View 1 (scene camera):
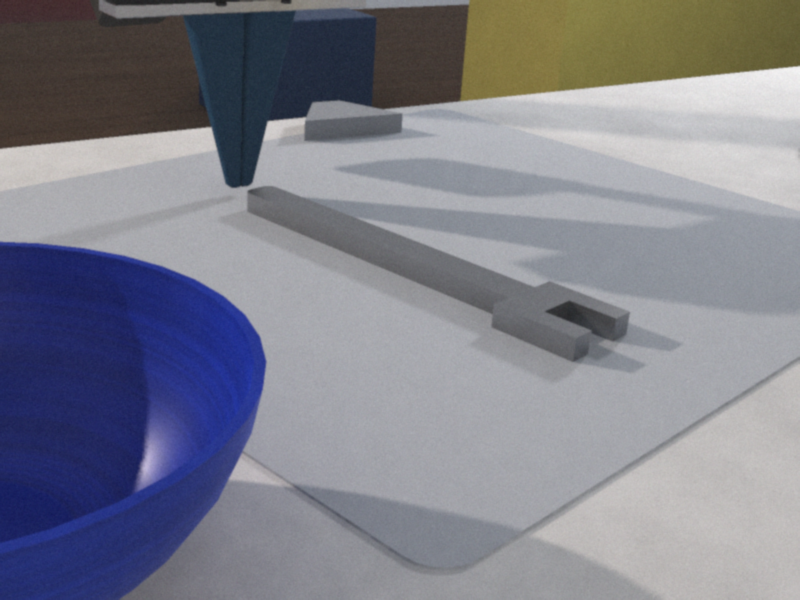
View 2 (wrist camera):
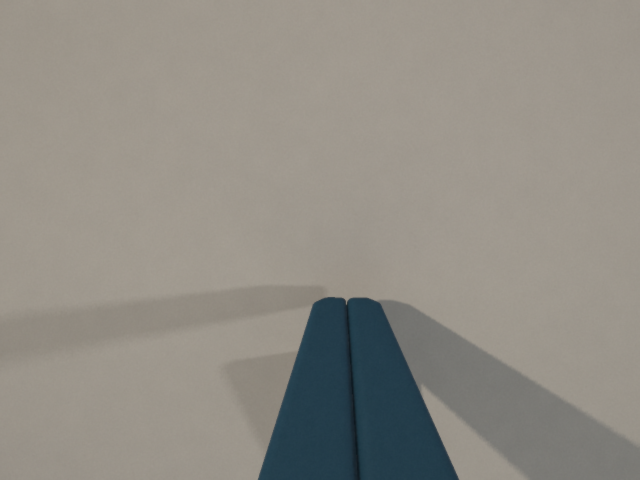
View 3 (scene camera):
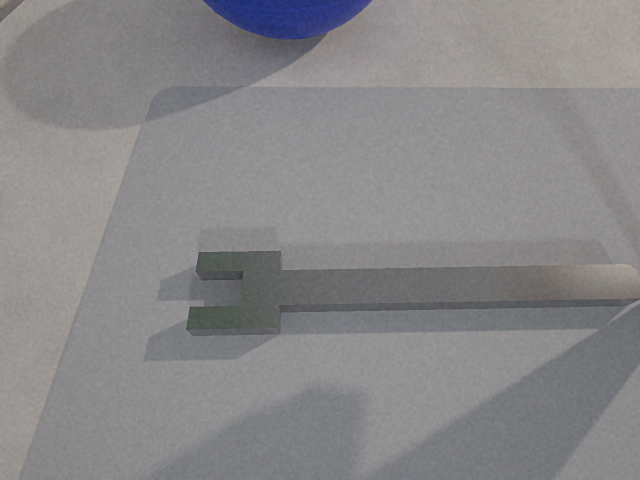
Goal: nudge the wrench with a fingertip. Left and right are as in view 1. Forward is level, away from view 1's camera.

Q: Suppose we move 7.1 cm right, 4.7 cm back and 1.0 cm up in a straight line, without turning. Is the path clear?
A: No.
